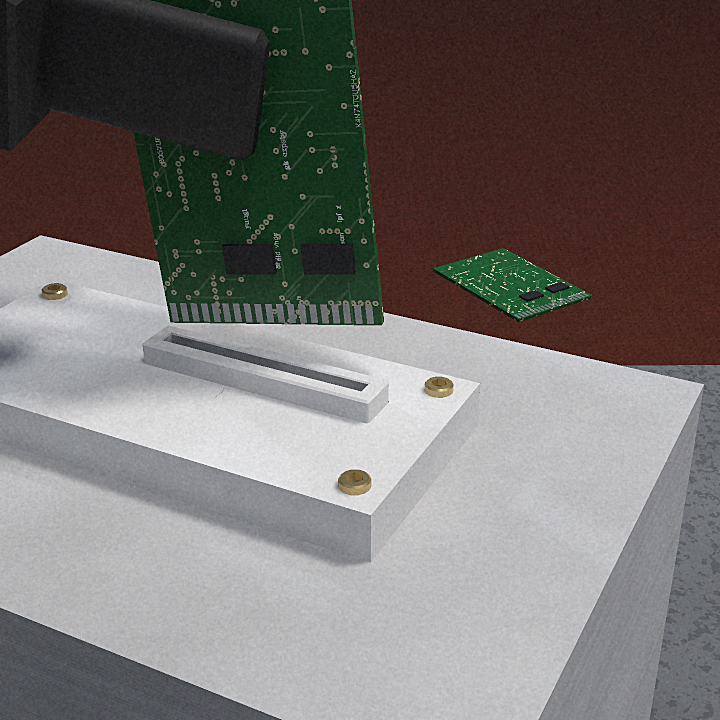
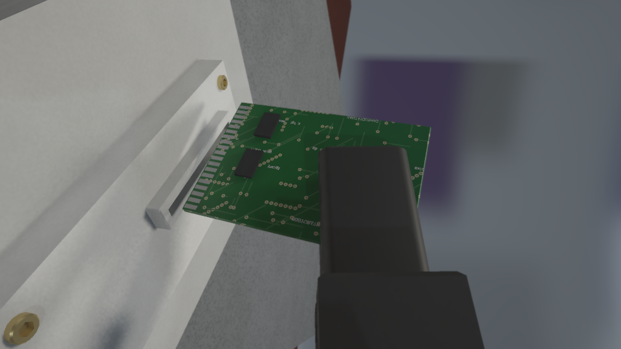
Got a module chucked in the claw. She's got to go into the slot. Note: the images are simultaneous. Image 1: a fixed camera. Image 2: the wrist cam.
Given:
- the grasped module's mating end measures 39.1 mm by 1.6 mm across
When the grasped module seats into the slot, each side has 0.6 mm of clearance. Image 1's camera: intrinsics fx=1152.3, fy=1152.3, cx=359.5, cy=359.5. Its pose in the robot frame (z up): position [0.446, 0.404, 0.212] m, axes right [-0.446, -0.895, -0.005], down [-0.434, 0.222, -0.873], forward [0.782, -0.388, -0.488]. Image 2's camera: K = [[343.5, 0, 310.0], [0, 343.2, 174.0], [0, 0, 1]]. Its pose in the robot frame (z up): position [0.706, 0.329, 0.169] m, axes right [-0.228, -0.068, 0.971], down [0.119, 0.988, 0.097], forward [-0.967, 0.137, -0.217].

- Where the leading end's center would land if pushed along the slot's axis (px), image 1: [276, 348]
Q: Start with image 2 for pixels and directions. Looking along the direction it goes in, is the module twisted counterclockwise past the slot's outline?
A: Yes.
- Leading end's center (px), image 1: [275, 322]
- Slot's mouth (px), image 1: [261, 360]
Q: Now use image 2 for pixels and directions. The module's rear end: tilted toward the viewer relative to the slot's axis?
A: Yes
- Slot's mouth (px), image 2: [204, 163]
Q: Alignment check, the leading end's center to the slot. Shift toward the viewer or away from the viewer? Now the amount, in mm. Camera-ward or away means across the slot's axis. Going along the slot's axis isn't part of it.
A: Away, 3 mm
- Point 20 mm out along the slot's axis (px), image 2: [266, 169]
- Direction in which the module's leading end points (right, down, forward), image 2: [-0.94, -0.17, 0.28]
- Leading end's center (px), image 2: [215, 151]
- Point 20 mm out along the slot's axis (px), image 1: [256, 255]
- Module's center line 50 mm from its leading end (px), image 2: [387, 182]
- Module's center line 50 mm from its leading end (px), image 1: [232, 34]
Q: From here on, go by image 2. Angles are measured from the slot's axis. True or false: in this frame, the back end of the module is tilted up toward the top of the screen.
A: False
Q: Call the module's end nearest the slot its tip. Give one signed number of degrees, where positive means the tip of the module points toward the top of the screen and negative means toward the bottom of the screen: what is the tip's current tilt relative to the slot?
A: 4.5
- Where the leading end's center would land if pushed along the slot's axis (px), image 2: [199, 150]
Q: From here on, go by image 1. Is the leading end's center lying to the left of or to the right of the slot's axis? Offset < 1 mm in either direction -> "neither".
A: Right
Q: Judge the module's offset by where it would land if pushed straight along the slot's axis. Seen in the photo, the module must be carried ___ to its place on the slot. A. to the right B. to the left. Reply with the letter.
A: B
